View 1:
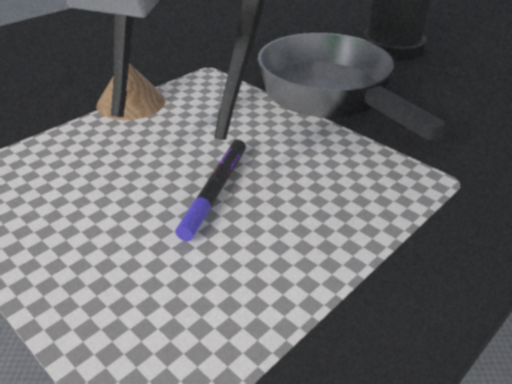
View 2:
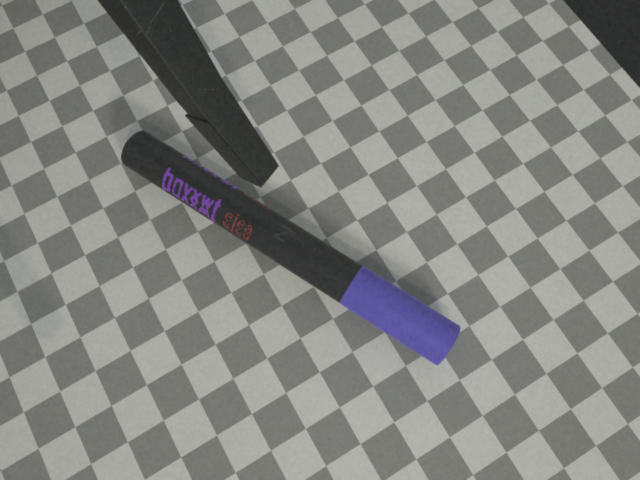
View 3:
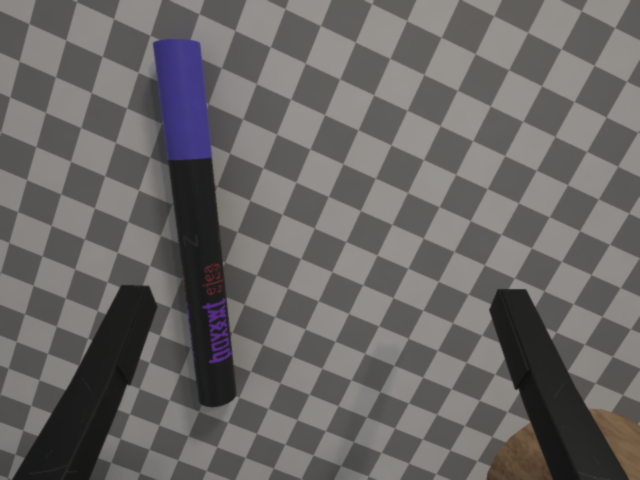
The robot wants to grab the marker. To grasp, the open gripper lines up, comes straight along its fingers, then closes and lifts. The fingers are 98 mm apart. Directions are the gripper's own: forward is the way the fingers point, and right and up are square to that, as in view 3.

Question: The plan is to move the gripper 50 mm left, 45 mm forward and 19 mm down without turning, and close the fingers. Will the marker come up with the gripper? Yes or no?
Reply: Yes

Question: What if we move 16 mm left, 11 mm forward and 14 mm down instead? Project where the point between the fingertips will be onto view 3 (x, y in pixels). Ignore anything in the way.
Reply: (273, 298)

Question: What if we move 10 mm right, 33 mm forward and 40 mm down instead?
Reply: (348, 296)
